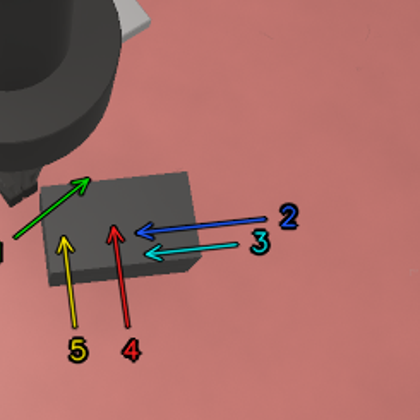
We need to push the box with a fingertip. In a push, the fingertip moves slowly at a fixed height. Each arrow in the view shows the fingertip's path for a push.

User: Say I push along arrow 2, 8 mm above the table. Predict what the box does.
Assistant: It slides along with almost no turn.
